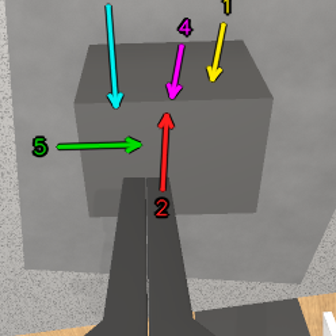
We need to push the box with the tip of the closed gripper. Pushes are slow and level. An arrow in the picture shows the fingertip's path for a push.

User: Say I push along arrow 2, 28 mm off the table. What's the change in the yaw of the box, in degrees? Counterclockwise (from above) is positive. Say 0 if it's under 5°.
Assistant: 0
